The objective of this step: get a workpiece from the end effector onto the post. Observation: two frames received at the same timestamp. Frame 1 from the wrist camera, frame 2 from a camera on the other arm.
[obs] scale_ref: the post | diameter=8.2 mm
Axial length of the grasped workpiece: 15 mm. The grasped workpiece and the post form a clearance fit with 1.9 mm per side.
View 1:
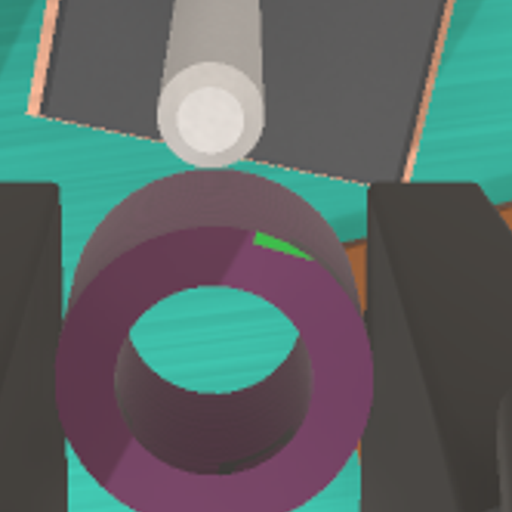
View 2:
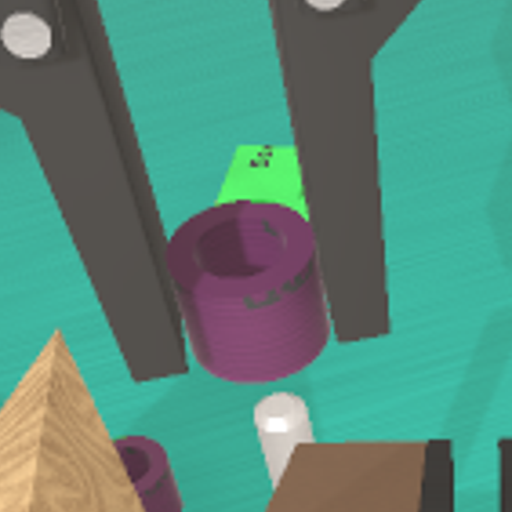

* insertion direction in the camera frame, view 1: [0.01, -0.36, 0.93]
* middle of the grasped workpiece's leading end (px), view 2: [261, 334]
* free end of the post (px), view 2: [278, 405]
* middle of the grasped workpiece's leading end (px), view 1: [213, 308]
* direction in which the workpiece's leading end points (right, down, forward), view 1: [0.00, -0.33, 0.94]
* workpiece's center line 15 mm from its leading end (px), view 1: [213, 381]
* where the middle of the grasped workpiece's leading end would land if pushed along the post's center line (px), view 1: [217, 215]
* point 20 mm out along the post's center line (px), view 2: [253, 310]
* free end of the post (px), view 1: [210, 120]

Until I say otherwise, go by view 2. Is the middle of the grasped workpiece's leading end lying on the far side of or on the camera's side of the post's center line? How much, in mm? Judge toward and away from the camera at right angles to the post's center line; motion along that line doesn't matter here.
camera's side, 7 mm

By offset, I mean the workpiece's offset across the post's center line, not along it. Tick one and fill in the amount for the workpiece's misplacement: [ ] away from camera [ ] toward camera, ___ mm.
Toward camera, 7 mm
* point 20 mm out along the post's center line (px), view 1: [206, 191]
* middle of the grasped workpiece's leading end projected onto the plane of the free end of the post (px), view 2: [288, 440]
